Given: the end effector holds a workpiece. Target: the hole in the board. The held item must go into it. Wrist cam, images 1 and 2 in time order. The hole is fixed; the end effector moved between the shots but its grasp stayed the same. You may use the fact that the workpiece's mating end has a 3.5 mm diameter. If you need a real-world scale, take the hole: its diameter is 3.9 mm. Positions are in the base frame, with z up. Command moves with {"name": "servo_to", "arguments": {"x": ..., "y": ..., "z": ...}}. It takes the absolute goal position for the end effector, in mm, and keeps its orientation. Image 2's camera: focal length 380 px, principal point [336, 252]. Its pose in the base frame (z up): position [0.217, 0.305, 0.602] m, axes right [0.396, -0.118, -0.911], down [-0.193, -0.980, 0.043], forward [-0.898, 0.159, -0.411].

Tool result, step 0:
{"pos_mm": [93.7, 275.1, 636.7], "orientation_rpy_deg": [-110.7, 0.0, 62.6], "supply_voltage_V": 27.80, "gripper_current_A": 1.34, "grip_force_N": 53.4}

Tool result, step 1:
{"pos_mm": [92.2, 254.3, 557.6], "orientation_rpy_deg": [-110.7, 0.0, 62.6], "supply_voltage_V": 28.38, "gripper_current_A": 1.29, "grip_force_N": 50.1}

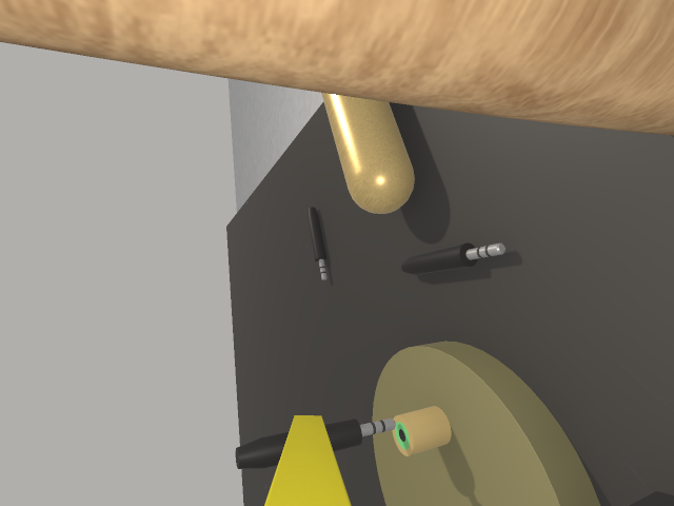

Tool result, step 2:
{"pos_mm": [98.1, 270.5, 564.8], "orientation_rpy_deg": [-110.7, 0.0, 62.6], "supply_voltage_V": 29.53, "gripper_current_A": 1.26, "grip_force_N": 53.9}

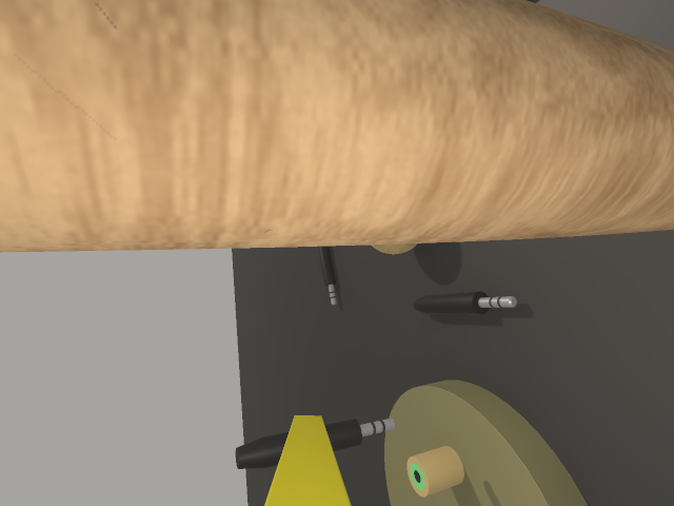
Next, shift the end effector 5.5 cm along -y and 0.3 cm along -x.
{"name": "servo_to", "arguments": {"x": 95.1, "y": 215.5, "z": 564.8}}
